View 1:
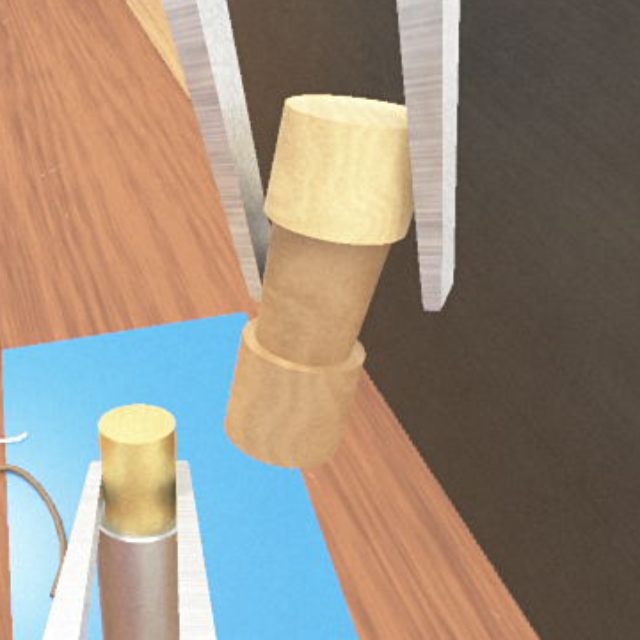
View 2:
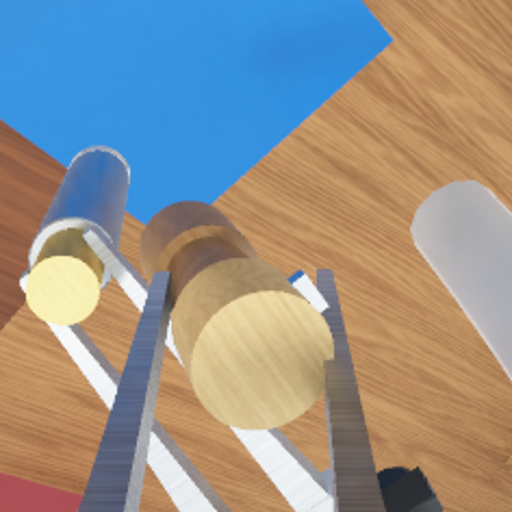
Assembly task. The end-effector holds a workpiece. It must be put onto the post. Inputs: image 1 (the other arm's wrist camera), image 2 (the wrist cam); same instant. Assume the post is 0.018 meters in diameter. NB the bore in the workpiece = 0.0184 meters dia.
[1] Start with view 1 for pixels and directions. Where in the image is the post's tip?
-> (136, 423)
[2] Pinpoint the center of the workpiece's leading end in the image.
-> (279, 433)
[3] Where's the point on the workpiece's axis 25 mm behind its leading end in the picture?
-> (305, 332)
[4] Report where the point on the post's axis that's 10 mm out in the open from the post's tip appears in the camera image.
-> (135, 385)
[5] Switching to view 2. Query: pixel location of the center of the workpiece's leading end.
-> (187, 248)
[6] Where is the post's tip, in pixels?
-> (62, 290)
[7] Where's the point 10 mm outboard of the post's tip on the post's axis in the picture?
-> (57, 305)
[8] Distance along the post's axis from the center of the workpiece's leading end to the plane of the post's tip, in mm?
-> 2.1 mm
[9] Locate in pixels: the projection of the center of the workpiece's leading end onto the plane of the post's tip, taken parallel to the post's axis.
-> (187, 246)
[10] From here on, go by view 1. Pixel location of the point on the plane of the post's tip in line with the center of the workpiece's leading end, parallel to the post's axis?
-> (279, 442)
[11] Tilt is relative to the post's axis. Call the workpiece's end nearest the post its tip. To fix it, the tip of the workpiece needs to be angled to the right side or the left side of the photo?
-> It needs to be angled to the right side.
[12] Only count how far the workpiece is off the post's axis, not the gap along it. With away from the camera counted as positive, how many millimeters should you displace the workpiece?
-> 7.0 mm
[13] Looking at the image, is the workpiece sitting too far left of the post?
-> No
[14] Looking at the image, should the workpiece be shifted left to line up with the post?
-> Yes
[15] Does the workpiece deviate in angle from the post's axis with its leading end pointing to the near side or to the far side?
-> far side
